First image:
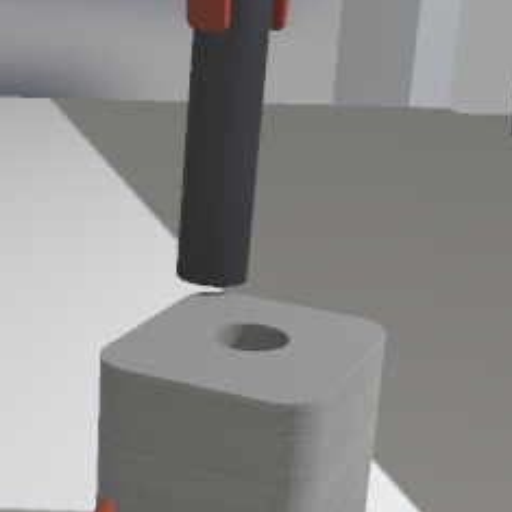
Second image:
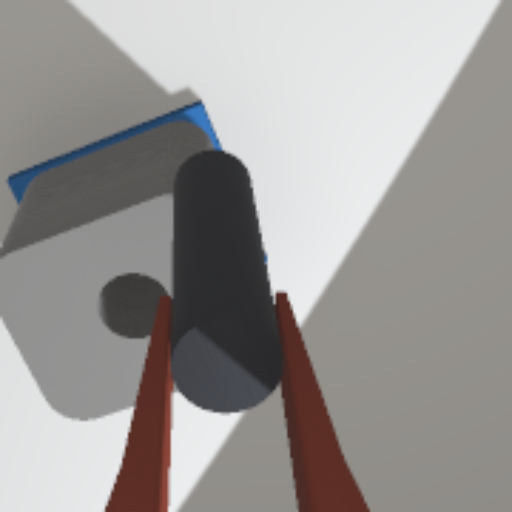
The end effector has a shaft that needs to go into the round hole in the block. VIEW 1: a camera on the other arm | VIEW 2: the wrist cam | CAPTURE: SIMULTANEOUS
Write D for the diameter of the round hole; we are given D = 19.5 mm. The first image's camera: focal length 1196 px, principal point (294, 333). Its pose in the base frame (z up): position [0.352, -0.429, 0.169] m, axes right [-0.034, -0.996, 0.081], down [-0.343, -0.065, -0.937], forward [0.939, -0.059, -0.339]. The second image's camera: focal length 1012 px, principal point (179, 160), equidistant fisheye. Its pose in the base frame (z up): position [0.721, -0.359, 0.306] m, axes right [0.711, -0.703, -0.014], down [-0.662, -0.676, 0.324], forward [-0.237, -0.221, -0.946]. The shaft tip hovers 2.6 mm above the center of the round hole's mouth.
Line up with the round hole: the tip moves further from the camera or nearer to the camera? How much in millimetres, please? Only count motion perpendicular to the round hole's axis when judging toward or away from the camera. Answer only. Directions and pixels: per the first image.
nearer, 38.8 mm
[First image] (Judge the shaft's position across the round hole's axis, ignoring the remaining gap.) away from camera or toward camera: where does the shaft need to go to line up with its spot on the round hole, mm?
toward camera, 38.8 mm
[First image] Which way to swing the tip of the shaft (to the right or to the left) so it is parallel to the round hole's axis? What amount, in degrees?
right, 1°
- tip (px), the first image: (211, 275)
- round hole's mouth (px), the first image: (249, 336)
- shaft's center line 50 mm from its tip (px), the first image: (226, 91)
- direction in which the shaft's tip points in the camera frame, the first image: [-0.10, 0.94, 0.34]
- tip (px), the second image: (212, 186)
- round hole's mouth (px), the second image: (134, 306)
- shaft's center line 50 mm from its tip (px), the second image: (219, 275)
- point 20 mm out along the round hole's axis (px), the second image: (129, 343)
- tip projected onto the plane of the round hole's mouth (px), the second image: (212, 182)
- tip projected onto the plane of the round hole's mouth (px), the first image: (211, 285)
